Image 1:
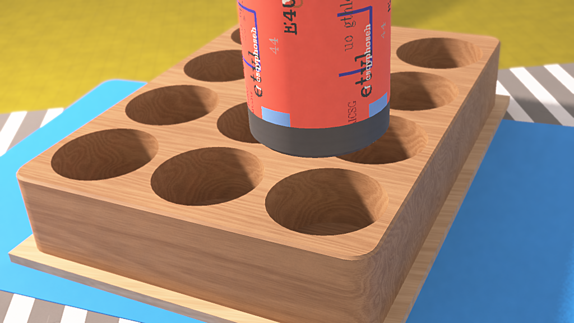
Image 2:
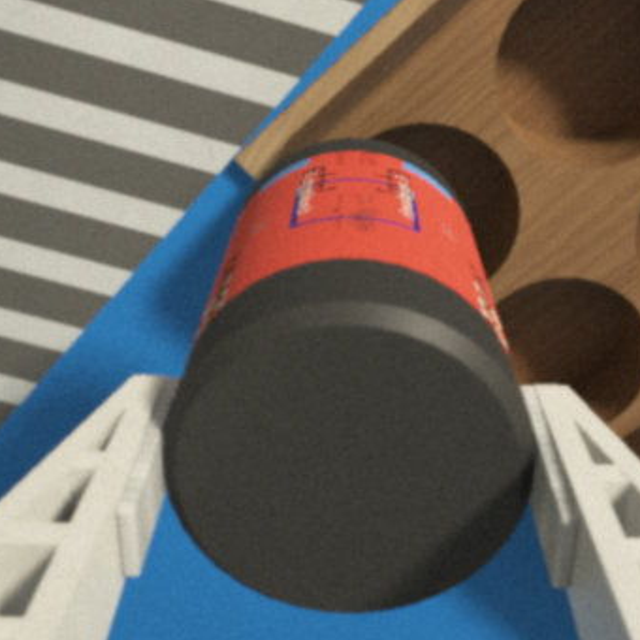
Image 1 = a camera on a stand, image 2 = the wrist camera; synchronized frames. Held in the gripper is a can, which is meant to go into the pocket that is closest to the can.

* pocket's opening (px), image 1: [326, 199]
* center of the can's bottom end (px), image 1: [319, 126]
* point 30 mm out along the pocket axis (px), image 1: [323, 129]
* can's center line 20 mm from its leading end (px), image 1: [317, 70]
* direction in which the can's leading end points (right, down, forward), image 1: [0.06, 0.87, 0.49]
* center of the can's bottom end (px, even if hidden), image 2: [352, 248]
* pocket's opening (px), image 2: [421, 218]
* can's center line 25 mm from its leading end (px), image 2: [351, 303]
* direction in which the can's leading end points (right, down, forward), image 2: [0.02, -0.39, 0.92]
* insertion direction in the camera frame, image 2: [0.03, -0.39, 0.92]
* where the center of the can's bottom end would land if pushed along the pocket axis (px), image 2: [354, 185]
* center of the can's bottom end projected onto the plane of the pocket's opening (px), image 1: [323, 226]

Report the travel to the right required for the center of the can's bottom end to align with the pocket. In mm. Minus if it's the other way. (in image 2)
15

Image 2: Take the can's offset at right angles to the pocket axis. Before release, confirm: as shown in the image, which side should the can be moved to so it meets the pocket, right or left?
Right

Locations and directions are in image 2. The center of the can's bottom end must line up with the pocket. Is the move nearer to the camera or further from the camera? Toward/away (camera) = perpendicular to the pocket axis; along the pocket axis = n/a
further

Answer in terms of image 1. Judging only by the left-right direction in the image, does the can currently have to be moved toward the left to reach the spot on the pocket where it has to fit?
No

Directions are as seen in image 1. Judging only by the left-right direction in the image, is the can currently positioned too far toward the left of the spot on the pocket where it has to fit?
Yes
